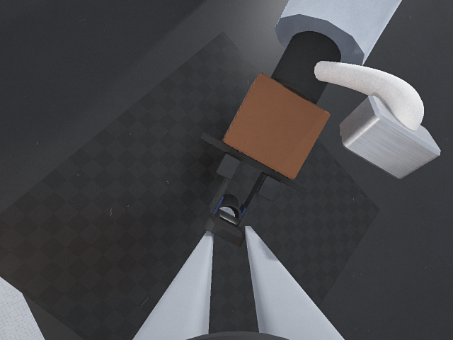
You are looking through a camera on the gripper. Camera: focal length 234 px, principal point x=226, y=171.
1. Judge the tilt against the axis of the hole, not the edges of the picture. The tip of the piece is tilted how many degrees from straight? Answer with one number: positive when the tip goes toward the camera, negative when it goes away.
-8°
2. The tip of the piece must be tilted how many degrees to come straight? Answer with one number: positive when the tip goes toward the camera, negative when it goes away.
+8°
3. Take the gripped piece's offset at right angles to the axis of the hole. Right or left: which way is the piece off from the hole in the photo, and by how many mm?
Left, 3 mm
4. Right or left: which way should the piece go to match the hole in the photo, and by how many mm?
Right, 3 mm
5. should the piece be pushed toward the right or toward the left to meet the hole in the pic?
toward the right
